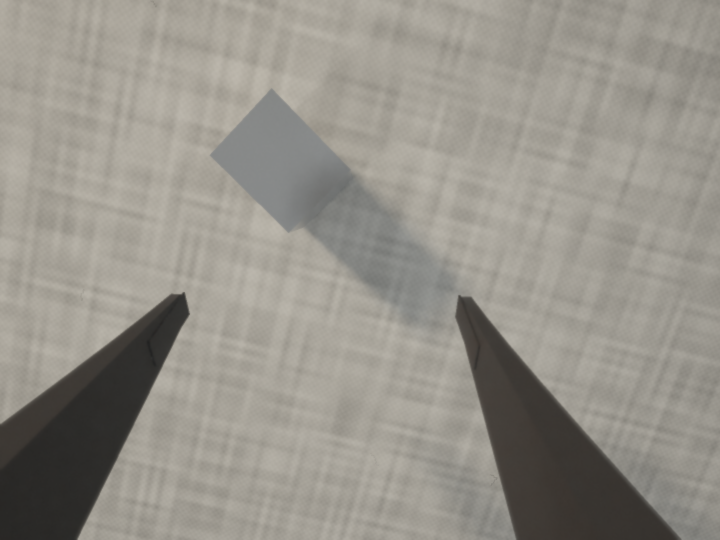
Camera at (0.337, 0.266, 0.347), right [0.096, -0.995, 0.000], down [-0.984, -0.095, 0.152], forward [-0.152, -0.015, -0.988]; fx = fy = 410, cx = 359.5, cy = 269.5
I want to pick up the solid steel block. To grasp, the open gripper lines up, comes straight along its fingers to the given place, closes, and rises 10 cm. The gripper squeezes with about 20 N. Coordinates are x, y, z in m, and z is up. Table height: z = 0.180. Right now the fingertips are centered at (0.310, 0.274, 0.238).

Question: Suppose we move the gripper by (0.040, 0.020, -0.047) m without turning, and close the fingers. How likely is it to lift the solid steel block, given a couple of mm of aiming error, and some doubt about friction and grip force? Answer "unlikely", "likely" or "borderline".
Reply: likely

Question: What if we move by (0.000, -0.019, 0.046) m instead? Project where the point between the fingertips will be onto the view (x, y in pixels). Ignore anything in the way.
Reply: (410, 381)

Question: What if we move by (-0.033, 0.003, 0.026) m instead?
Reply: (287, 477)
